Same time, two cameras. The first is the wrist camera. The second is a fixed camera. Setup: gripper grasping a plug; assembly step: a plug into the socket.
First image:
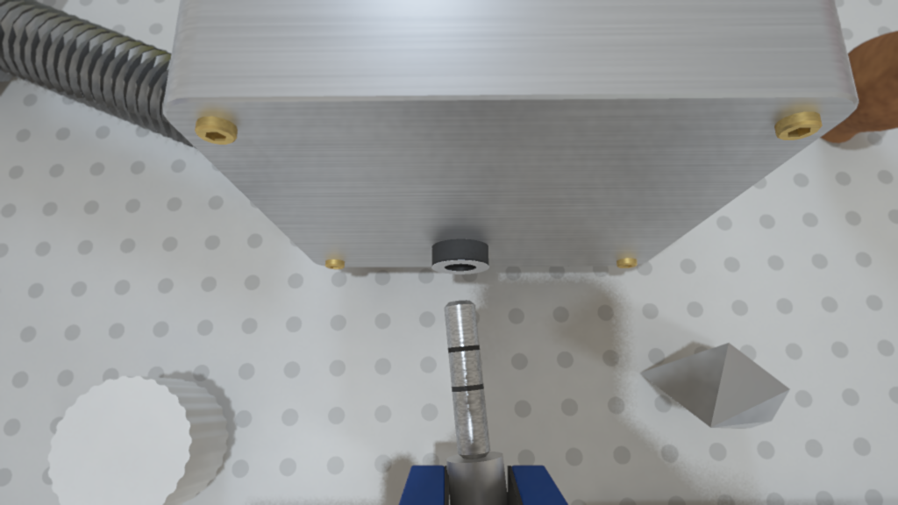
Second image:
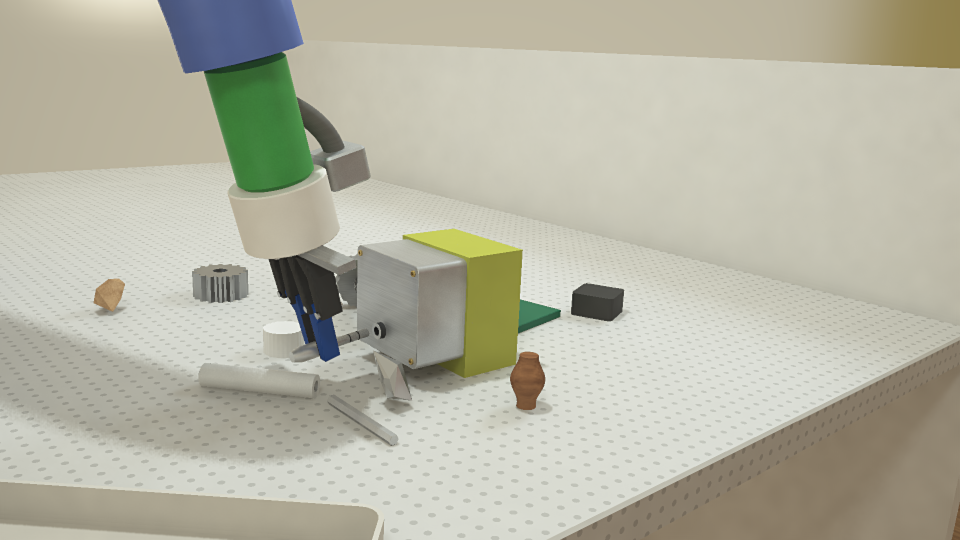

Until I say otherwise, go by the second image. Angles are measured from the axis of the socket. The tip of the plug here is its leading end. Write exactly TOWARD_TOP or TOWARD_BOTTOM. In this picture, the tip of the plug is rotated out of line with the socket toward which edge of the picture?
TOWARD_TOP
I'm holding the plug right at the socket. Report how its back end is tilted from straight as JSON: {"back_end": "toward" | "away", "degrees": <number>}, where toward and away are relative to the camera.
{"back_end": "toward", "degrees": 3}
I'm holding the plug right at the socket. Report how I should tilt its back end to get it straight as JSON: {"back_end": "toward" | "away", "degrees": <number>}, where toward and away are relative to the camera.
{"back_end": "away", "degrees": 3}
